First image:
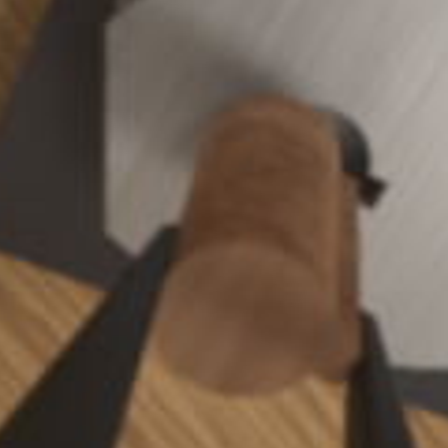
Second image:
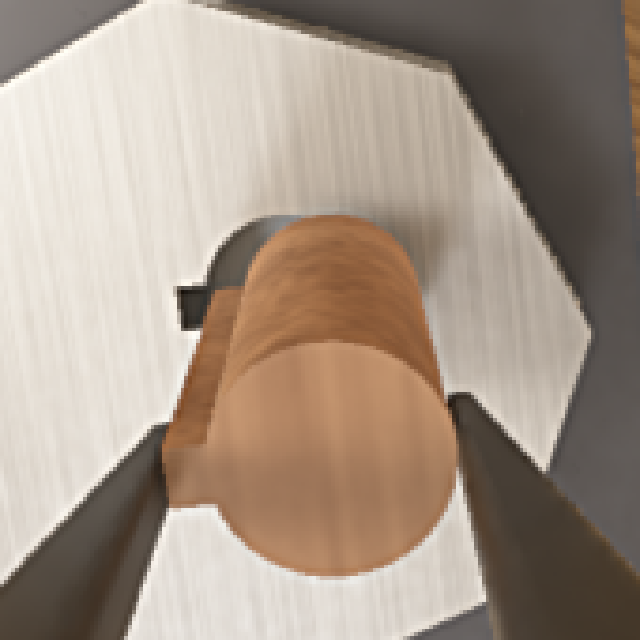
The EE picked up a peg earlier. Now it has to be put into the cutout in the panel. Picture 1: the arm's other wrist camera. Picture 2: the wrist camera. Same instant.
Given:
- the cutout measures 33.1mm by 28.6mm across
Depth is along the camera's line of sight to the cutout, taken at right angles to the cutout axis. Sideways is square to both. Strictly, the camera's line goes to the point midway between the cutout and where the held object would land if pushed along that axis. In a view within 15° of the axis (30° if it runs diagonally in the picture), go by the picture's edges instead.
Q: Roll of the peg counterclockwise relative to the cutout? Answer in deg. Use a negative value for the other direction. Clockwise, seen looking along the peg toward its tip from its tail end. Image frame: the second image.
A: 0
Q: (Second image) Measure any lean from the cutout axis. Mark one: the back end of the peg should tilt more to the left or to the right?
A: left
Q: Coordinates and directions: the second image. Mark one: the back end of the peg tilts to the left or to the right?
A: right
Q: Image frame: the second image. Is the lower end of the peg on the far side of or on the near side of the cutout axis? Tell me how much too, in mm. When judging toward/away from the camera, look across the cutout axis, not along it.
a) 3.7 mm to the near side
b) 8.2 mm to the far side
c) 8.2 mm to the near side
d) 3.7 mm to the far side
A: a
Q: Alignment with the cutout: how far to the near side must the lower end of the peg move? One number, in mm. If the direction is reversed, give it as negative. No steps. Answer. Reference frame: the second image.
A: -3.7
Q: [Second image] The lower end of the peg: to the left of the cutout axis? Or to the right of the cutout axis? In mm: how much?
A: 6.5 mm right
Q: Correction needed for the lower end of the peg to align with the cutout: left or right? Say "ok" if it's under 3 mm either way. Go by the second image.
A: left
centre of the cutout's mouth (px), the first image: (303, 163)
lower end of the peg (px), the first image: (271, 156)
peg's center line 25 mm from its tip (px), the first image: (261, 215)
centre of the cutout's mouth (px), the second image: (288, 299)
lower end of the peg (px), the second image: (331, 298)
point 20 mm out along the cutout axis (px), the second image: (271, 337)
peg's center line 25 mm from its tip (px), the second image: (331, 352)
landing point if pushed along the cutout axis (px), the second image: (333, 293)
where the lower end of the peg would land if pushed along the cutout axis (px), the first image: (271, 150)
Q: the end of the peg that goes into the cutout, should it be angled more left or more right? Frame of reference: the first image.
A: left
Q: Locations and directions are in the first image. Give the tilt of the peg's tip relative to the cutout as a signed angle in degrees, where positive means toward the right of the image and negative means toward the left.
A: +4°
